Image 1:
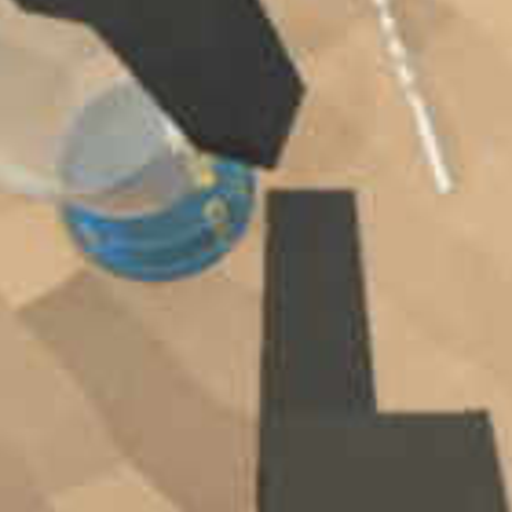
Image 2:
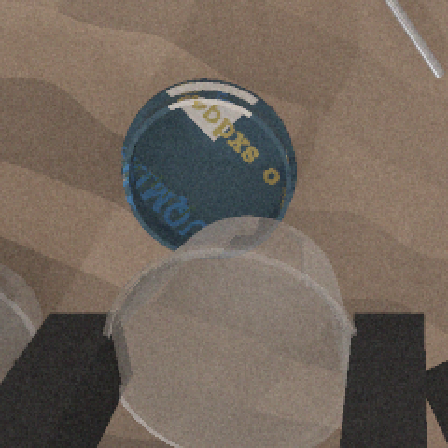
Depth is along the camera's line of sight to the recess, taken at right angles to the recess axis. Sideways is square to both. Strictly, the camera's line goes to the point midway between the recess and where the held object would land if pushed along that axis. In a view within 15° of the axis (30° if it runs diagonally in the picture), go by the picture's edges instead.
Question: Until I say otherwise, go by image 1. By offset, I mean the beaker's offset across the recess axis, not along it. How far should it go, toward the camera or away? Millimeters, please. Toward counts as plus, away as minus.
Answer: -16 mm
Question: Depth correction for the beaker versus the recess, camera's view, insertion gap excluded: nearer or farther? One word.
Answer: farther
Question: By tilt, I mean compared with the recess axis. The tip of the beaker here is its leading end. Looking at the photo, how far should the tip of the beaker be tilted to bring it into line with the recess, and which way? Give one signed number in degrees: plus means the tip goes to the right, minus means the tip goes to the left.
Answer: -12°
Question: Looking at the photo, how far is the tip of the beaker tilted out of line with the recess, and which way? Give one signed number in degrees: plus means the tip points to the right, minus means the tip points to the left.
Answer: 12°
